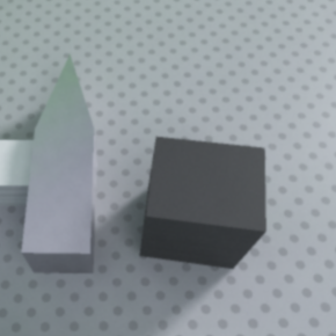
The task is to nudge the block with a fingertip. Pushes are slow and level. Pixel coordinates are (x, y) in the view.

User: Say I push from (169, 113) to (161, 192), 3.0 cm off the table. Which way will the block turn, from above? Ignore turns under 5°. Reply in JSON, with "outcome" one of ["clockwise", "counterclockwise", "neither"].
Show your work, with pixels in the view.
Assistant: In the view, it goes mostly down.
The center of mass is at (196, 206). Projected to the push's height, it's at (199, 200).
The push's line passes left of the center of mass.
Pushing down, left of the center of mass, turns it counterclockwise.
Answer: {"outcome": "counterclockwise"}
